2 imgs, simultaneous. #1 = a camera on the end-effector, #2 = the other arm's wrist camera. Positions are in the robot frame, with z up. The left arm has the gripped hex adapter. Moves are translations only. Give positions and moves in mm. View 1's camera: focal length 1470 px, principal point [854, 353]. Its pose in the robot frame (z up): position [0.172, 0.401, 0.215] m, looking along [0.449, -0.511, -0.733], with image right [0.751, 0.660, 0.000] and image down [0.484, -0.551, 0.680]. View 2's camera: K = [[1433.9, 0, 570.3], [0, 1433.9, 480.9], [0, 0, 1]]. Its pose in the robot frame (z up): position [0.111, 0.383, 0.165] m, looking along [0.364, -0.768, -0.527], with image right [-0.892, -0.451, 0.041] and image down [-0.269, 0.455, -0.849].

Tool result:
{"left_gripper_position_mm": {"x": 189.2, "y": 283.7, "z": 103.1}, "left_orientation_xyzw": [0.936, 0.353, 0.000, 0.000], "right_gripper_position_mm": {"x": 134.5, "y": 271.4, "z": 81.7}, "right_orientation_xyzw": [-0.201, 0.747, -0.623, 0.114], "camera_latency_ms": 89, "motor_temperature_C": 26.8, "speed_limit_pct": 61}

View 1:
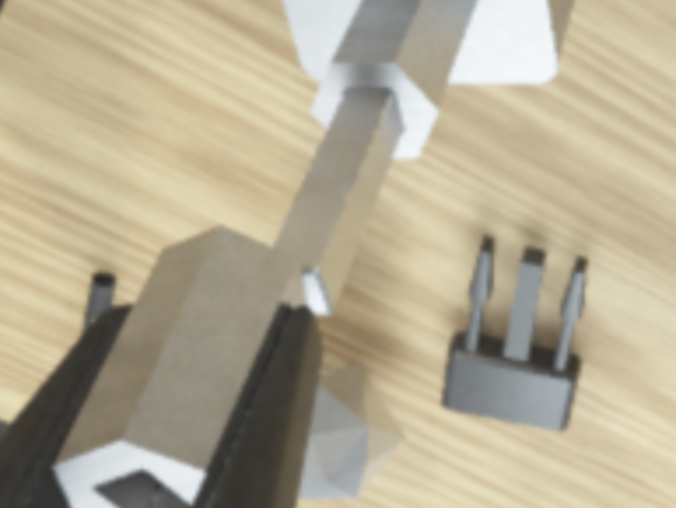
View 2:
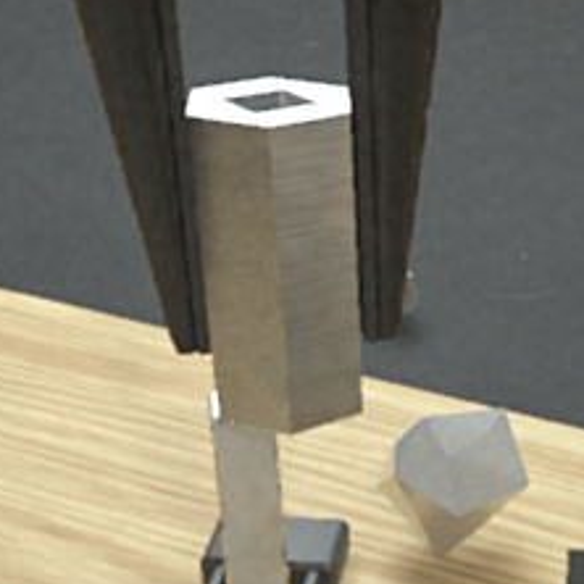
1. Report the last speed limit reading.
61%

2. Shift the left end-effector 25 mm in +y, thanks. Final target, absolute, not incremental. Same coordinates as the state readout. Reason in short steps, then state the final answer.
Now at {"x": 189.2, "y": 283.7, "z": 103.1}
Move by {"x": 0.0, "y": 25.0, "z": 0.0}
x: 189.2 + 0.0 = 189.2
y: 283.7 + 25.0 = 308.7
z: 103.1 + 0.0 = 103.1
Answer: {"x": 189.2, "y": 308.7, "z": 103.1}
